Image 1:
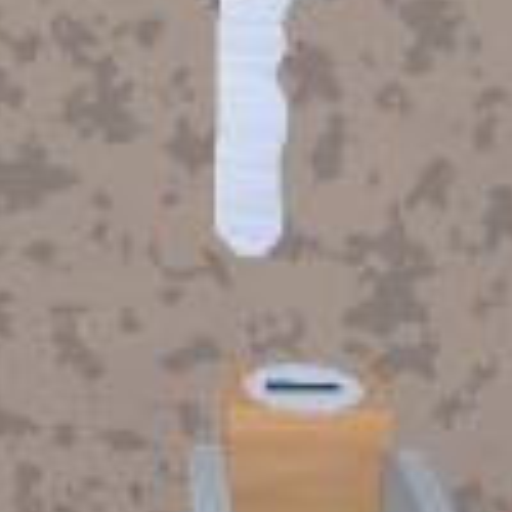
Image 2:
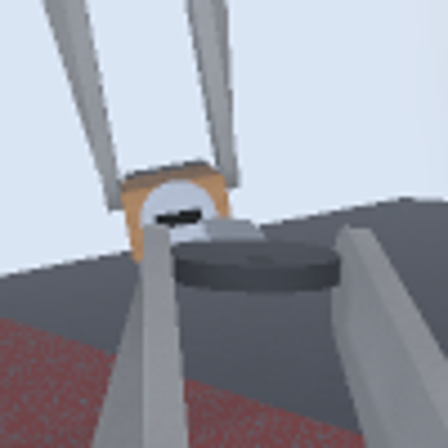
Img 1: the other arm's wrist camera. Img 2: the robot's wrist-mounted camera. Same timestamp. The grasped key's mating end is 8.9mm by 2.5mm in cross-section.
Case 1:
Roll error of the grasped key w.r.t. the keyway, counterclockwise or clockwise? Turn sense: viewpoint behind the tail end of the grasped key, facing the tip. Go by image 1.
Clockwise
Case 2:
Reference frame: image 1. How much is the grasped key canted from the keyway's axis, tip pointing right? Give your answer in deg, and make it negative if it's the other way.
+1
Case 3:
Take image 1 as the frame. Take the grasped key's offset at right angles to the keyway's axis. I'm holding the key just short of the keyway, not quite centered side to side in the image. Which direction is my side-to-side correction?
Rightward.
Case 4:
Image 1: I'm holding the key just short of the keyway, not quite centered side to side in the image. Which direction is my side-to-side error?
Leftward.
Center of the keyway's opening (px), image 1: [303, 387]
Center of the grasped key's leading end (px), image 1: [252, 253]
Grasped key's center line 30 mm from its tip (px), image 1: [259, 2]
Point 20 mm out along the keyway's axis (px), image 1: [313, 232]
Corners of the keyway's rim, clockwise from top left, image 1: [265, 382], [338, 384], [341, 392], [267, 390]
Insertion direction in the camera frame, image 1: [-0.02, 0.88, 0.48]
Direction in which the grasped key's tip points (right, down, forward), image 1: [-0.01, 0.89, 0.47]
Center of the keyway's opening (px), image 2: [178, 218]
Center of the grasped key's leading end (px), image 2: [223, 224]
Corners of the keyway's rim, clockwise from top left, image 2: [154, 216], [200, 207], [203, 221], [156, 230]
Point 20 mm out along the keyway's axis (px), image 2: [184, 231]
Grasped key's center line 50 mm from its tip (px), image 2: [258, 272]
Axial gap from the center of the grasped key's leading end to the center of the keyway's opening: 0.0170 m
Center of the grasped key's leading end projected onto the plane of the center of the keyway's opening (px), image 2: [215, 214]
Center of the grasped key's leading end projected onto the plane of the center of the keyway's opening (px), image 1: [245, 384]
